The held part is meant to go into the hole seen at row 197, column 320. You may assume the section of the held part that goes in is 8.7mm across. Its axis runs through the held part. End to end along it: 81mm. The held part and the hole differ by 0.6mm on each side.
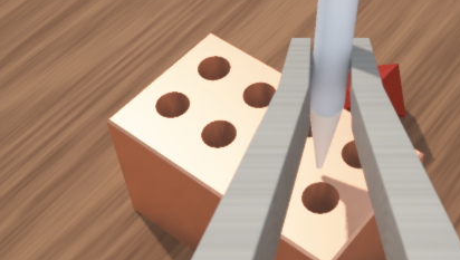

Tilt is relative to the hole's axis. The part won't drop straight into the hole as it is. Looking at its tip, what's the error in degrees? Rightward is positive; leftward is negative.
-5°
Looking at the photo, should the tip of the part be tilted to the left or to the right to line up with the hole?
To the right.
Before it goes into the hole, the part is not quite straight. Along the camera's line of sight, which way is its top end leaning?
Away from the camera
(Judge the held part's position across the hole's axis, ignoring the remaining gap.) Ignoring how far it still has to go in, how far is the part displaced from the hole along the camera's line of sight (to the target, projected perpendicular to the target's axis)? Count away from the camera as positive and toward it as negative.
+7.7 mm
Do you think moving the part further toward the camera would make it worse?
No
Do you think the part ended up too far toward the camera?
No
